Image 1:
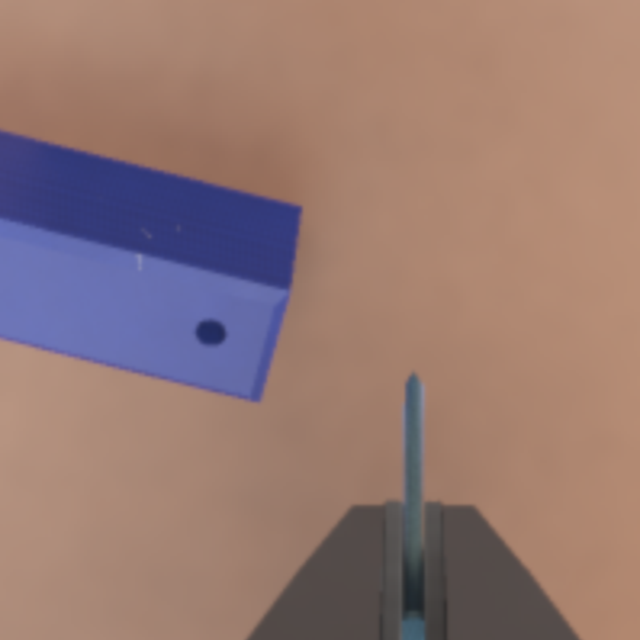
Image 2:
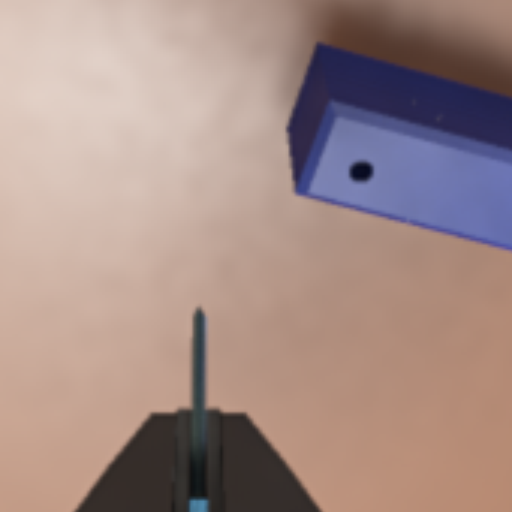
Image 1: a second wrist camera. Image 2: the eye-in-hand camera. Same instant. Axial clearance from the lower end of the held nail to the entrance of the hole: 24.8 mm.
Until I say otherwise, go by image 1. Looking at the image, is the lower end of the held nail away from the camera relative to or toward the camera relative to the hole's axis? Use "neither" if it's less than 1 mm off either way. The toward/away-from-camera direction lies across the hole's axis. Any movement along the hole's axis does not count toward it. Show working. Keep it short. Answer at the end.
Image 1: tip at [413, 371], hole at [210, 332]
Image 2: tip at [199, 306], hole at [361, 171]
Let g be the gap along the axis, d the offset away from image 1's camera, and s the offset to the right in image 1
s ≈ 24.1 mm
In image 1 it looks -0.6 mm out along the axis: 0.51 g + 0.85 d - 0.11 s = -0.6
In image 2 it looks 13.2 mm out along the axis: 0.47 g - 0.81 d - 0.35 s = 13.2
Solving: g = 24.7 mm, d = -12.4 mm
=> toward

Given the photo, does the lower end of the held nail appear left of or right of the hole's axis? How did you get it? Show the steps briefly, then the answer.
Tip at [413, 371], hole at [210, 332]
Gap along the axis ≈ 24.8 mm
Pushed straight in, it lands at [411, 267]
Its miss has a component of 192.6 px right
Scale that way ≈ 8.0 px/mm
Offset = 192.6 / 8.0 = 24.1 mm
=> right
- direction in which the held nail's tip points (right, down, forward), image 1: [-0.03, -0.46, 0.89]
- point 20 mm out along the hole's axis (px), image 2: [377, 235]
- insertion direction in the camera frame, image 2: [-0.02, -0.49, 0.87]
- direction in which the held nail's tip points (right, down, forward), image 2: [-0.03, -0.46, 0.89]
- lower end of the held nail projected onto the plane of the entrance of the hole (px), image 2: [201, 220]
